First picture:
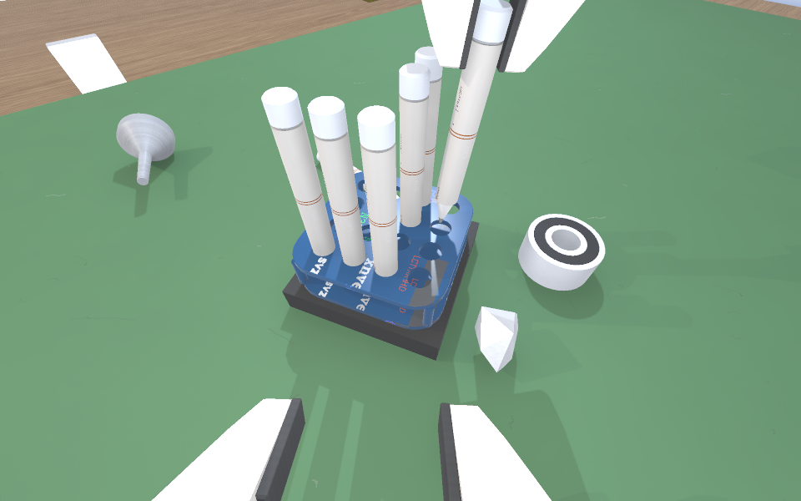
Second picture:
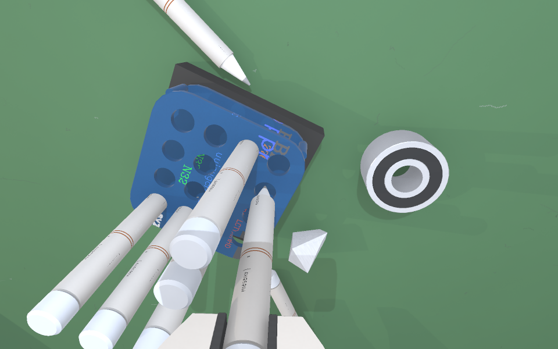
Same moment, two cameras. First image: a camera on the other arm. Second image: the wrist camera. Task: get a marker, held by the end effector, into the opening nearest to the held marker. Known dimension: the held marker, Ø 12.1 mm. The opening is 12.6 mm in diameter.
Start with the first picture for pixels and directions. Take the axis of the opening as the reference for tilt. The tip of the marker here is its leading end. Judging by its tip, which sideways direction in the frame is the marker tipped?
Left
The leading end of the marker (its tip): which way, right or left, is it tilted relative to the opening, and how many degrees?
Left, 5°
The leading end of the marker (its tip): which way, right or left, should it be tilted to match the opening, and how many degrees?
Right, 5°
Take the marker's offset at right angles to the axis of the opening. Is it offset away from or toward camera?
Away
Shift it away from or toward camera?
Toward
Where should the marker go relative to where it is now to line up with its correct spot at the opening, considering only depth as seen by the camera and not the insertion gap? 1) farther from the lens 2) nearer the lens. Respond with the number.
2
